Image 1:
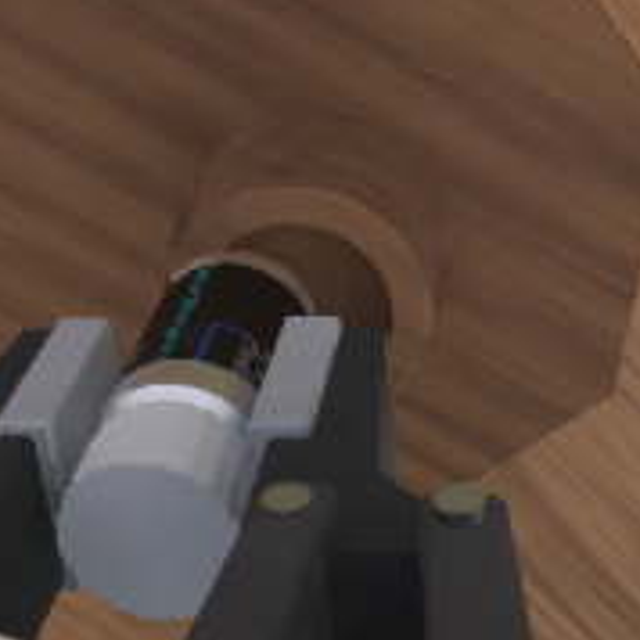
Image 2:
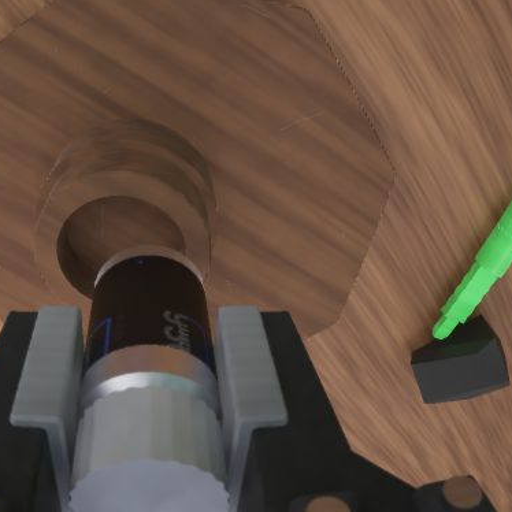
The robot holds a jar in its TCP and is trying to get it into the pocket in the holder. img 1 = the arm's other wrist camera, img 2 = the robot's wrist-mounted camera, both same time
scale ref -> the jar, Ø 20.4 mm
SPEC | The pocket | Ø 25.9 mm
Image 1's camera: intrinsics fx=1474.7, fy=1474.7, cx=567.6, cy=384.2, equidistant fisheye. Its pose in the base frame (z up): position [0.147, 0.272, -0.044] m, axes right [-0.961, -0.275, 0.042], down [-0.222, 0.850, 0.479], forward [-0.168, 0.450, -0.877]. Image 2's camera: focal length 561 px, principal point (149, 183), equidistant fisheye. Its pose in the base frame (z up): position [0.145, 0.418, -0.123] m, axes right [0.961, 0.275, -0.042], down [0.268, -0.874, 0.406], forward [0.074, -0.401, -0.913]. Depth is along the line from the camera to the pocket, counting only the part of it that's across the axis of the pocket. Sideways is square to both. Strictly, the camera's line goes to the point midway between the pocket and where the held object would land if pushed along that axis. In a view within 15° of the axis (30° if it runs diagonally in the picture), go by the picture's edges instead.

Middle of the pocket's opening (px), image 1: (295, 314)
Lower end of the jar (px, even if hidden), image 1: (242, 317)
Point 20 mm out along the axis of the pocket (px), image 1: (275, 387)
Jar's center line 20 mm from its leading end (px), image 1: (208, 396)
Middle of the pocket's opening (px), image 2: (121, 255)
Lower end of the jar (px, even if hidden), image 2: (149, 286)
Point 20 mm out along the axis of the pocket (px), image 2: (110, 316)
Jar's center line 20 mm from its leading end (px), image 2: (149, 355)
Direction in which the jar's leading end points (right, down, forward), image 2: [0.00, -0.39, 0.92]
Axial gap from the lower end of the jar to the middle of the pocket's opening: 6.5 mm
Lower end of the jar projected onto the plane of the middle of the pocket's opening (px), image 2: (150, 268)
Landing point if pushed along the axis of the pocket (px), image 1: (249, 295)

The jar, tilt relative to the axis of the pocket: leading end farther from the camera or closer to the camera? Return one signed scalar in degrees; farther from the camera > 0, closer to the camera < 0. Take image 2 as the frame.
+1.1

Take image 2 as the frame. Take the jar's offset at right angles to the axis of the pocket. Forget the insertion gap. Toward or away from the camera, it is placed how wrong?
Too far away from the camera

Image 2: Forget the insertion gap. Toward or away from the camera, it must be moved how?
Toward the camera

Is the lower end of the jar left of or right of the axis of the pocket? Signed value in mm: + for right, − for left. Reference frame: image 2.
+6.1

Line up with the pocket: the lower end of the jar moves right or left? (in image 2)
Left

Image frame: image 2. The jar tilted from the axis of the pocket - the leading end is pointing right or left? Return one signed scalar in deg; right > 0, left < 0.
-2.3
